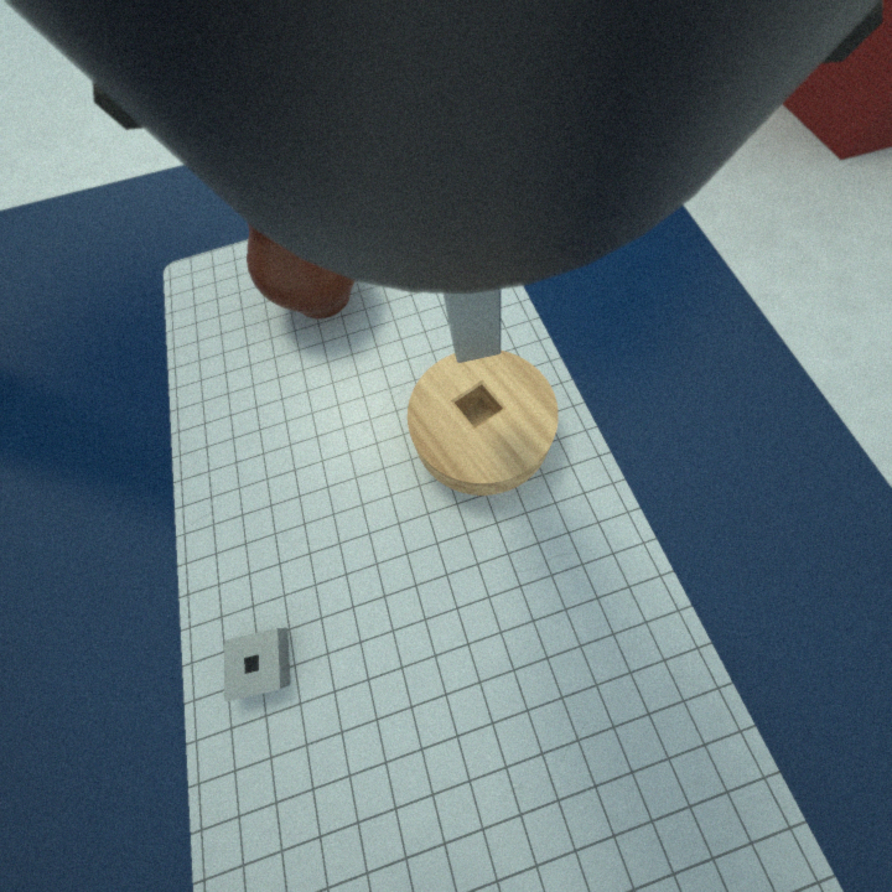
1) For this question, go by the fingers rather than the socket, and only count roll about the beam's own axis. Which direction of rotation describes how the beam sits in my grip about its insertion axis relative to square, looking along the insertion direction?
Counterclockwise

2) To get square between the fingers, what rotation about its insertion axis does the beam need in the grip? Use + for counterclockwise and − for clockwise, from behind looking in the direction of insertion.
-9°

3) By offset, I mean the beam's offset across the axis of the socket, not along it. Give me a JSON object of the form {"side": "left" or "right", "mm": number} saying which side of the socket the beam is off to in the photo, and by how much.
{"side": "left", "mm": 1.3}

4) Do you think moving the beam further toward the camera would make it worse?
No

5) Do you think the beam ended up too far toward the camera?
No

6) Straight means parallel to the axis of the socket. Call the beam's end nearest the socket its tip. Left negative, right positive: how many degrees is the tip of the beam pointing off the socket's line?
3°

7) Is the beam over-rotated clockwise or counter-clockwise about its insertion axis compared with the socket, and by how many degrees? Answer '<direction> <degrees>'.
clockwise 25
